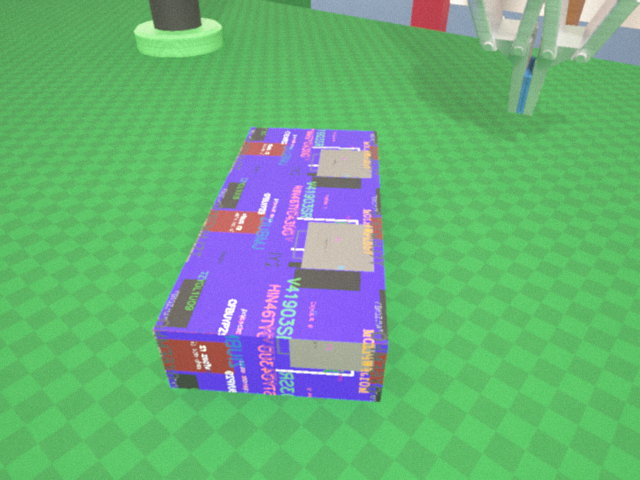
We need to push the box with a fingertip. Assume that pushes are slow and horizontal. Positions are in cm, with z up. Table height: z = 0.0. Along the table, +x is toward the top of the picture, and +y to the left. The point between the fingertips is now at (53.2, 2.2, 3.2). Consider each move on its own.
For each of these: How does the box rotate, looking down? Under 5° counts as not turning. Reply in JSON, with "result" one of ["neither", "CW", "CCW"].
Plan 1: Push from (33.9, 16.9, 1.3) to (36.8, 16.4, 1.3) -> {"result": "neither"}
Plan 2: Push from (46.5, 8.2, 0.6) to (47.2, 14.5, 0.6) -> {"result": "CCW"}
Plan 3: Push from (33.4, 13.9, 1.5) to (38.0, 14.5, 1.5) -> {"result": "neither"}
